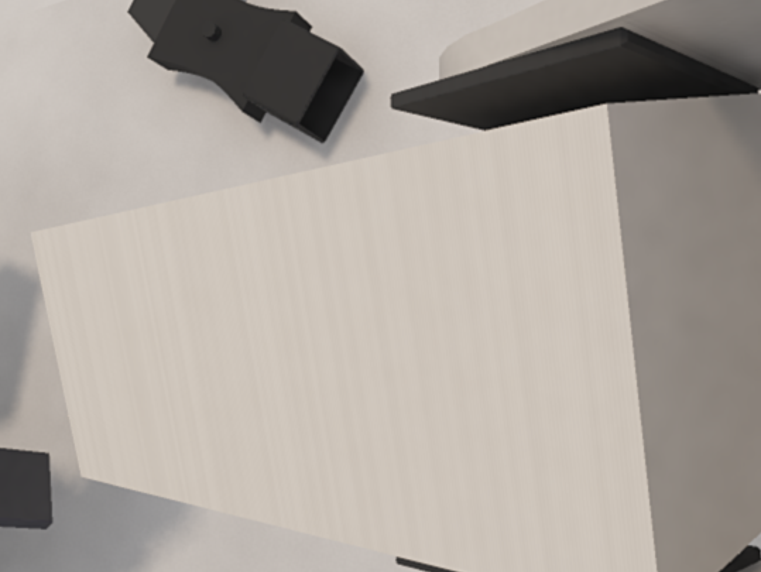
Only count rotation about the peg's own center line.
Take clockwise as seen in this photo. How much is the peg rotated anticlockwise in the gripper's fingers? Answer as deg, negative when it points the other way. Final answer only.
11

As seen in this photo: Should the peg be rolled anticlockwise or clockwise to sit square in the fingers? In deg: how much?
11° clockwise
